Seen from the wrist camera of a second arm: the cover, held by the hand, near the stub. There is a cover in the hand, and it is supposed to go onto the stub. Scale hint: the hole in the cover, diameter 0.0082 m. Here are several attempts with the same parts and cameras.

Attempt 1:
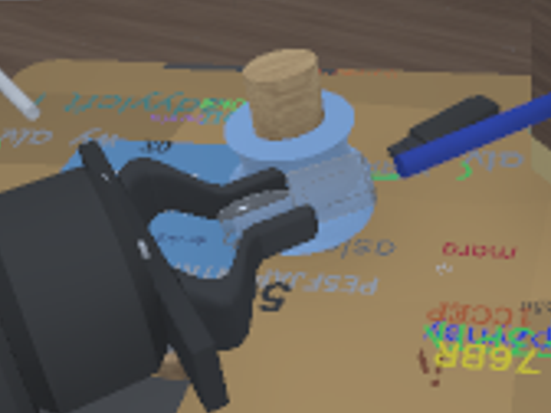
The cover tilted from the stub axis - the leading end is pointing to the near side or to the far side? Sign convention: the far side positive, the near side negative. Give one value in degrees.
-13
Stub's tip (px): (400, 167)
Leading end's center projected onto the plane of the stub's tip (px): (396, 166)

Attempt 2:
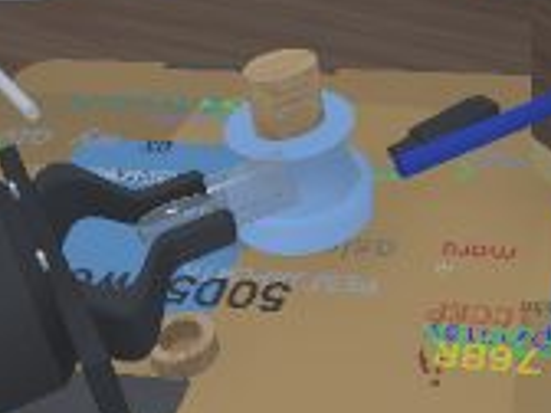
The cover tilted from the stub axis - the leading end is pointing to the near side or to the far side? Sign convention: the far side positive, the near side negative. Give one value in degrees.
-15
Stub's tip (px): (400, 167)
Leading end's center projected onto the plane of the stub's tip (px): (385, 138)

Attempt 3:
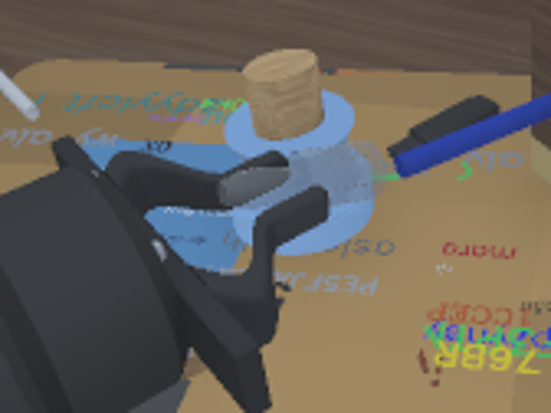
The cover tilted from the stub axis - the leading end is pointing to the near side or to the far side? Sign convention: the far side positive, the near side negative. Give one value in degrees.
9
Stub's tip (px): (400, 167)
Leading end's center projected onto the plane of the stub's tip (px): (406, 155)

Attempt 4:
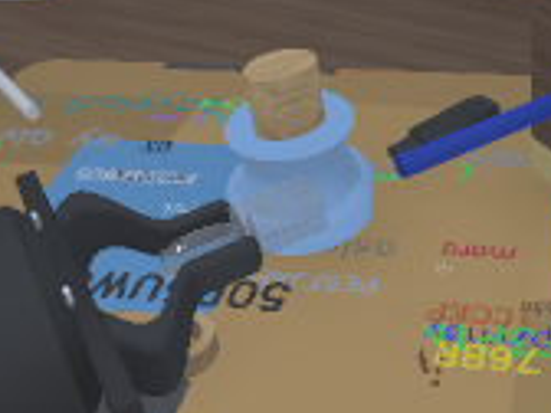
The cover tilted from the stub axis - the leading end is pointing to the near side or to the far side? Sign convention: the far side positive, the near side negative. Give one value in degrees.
0
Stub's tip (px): (400, 167)
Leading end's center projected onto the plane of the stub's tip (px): (400, 167)

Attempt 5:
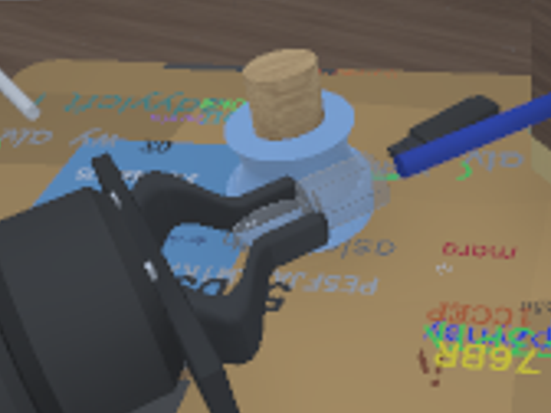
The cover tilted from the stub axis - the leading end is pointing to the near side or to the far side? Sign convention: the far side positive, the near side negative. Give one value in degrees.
-3
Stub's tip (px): (400, 167)
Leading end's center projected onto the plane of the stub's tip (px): (400, 167)

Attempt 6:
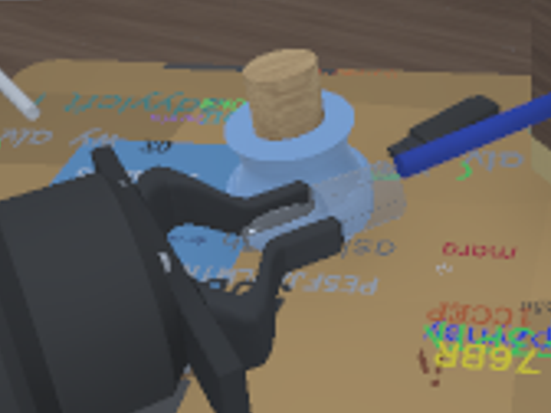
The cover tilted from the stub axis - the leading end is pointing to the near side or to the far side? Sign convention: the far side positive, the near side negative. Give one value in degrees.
3
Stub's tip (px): (400, 167)
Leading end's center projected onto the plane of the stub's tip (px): (416, 178)

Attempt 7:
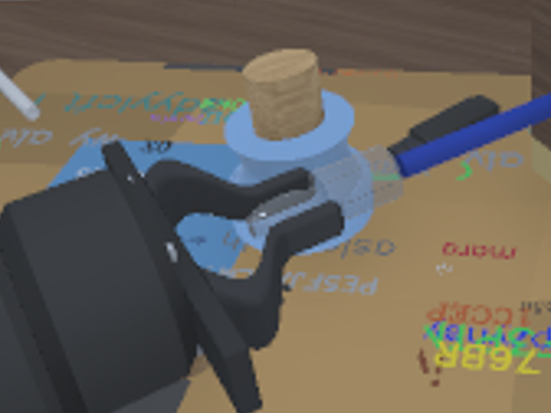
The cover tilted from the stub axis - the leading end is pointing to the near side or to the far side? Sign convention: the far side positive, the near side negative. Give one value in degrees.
0
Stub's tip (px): (400, 167)
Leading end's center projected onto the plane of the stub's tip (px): (400, 166)

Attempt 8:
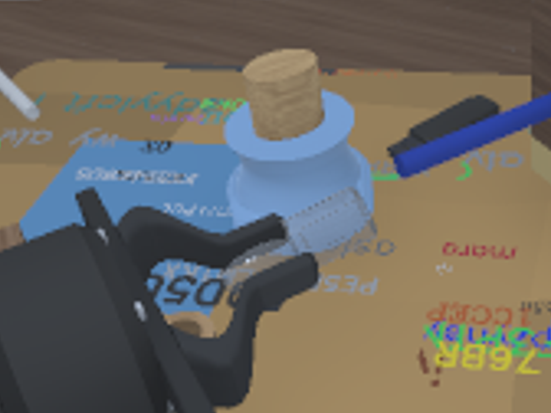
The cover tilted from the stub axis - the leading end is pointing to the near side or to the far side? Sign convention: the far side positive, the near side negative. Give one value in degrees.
-11
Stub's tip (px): (400, 167)
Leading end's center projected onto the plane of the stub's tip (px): (408, 191)
